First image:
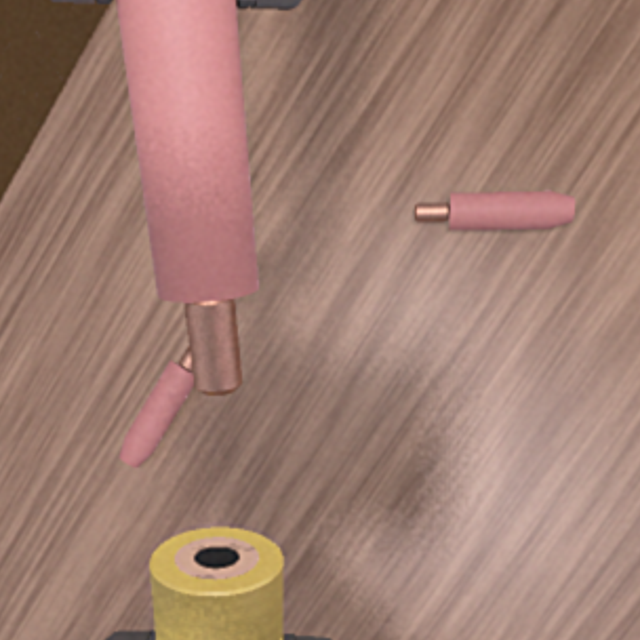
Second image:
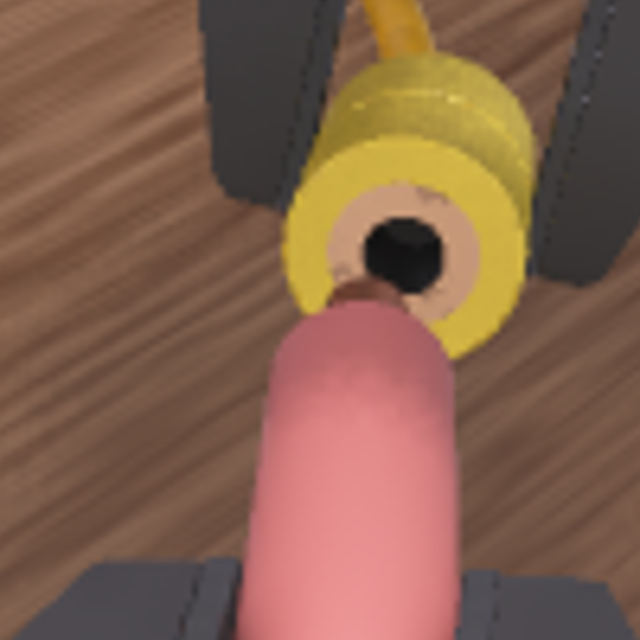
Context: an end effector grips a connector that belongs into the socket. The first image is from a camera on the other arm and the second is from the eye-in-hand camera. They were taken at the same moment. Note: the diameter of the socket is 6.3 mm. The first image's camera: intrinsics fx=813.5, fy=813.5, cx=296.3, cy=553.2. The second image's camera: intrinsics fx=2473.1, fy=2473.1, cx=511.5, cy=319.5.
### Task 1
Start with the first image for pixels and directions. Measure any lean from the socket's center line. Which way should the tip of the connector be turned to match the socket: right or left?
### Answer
Left
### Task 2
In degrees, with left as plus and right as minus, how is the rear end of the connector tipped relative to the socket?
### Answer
+4°
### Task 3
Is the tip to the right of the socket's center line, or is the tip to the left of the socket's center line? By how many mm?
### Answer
1 mm right
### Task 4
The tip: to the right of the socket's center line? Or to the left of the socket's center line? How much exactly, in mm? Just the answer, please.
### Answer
1 mm right
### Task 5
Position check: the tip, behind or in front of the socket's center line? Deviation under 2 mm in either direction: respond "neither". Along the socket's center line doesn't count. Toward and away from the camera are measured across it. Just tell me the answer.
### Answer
In front
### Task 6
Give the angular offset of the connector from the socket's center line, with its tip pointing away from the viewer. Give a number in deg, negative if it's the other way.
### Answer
-1
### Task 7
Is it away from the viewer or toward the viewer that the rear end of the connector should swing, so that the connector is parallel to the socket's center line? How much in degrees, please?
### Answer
1° toward
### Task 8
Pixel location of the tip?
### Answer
(219, 390)
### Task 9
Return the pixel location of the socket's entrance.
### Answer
(216, 557)
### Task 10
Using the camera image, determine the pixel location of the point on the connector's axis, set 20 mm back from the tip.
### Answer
(198, 200)
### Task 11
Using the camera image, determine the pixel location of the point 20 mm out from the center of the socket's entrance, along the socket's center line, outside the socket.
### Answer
(211, 416)
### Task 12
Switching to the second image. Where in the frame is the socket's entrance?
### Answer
(403, 256)
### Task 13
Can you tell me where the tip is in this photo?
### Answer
(366, 312)
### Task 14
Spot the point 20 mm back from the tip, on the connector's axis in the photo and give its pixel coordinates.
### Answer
(358, 453)
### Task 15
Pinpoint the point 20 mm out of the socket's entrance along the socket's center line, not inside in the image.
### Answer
(379, 360)
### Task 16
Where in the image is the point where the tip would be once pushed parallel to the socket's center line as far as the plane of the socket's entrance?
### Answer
(398, 186)
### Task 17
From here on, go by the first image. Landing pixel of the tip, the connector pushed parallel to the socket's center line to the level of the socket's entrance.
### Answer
(225, 577)
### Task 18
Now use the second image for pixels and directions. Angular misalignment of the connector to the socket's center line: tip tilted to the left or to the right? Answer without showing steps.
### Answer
Left
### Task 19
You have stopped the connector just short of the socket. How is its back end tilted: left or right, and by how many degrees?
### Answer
Right, 4°
